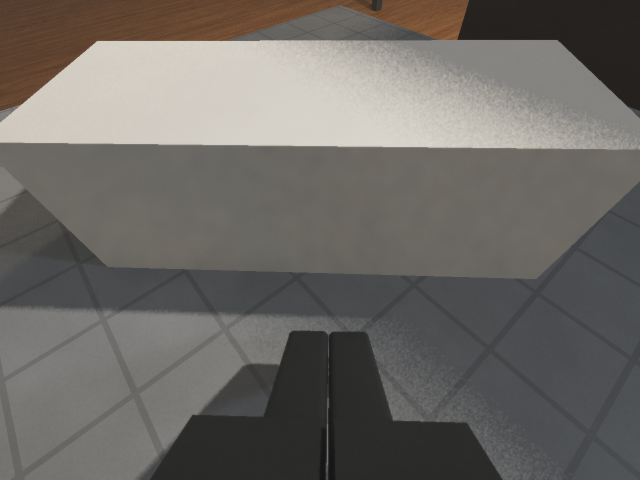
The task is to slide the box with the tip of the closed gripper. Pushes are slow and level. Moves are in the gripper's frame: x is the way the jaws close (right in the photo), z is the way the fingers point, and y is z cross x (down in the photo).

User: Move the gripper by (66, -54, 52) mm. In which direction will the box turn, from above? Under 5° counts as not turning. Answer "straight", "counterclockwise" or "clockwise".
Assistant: counterclockwise

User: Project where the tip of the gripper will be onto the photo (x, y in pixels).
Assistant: (473, 188)
